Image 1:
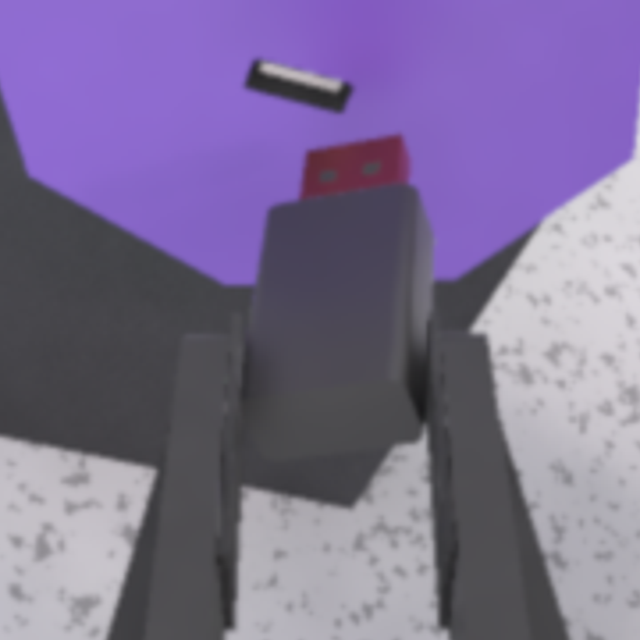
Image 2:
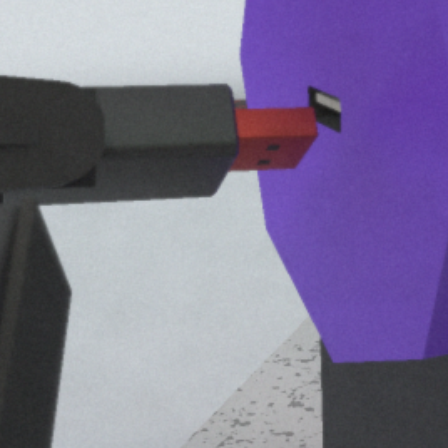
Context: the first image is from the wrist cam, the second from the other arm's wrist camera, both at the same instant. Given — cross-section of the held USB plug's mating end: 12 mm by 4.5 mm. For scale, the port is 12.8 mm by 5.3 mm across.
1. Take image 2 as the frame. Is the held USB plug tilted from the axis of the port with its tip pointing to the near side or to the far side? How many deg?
Near side, 3 deg

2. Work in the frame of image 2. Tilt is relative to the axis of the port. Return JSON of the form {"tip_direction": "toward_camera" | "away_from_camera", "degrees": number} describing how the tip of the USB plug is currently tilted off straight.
{"tip_direction": "toward_camera", "degrees": 3}

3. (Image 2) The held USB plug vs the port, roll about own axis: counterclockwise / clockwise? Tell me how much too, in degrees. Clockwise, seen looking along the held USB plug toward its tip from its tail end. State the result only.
Counterclockwise, 35 deg

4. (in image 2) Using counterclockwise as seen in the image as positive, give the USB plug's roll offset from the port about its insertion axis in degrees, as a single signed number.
35

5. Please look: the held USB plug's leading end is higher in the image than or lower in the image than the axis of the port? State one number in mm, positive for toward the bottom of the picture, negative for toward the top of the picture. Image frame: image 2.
4.0

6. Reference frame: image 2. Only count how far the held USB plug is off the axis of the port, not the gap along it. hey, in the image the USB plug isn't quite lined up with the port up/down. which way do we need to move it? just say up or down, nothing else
up

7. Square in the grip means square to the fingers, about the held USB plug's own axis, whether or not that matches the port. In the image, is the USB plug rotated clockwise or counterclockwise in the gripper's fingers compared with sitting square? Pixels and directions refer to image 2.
counterclockwise

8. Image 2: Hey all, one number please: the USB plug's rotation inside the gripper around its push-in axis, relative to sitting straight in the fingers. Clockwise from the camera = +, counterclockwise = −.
-16°

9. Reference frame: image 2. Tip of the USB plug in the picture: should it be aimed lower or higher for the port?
higher

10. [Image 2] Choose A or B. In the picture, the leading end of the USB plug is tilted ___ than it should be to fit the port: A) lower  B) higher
A

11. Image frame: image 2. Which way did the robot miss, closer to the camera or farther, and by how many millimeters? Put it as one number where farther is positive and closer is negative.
-7.7 mm

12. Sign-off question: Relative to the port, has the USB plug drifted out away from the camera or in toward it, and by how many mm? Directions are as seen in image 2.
In toward the camera, 7.7 mm

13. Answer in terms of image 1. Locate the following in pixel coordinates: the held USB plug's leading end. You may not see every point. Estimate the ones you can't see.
[358, 154]

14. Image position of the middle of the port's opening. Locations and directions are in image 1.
[298, 86]

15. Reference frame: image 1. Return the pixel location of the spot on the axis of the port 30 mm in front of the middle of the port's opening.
[284, 277]

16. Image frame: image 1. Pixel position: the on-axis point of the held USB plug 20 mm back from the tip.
[346, 273]

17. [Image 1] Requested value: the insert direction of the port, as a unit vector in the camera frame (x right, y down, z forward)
[0.04, -0.78, 0.62]

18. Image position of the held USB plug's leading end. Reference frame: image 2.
[304, 138]

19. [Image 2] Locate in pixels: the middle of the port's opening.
[323, 108]

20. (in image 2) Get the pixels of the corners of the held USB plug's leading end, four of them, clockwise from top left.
[314, 106], [319, 136], [296, 169], [291, 140]

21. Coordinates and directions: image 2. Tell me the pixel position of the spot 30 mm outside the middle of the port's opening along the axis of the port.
[128, 129]

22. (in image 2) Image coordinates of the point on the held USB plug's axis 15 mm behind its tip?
[201, 142]

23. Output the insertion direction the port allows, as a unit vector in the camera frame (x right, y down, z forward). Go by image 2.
[0.93, -0.04, 0.36]

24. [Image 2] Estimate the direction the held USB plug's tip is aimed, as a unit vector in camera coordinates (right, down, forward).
[0.95, 0.02, 0.30]

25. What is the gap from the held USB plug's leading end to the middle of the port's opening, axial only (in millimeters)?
6.5 mm

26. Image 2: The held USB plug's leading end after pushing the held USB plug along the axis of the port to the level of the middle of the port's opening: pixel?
[346, 133]

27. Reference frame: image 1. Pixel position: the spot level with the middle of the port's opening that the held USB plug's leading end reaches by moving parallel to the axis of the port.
[359, 116]

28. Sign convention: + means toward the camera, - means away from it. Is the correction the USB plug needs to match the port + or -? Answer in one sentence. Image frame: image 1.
The correction is +.
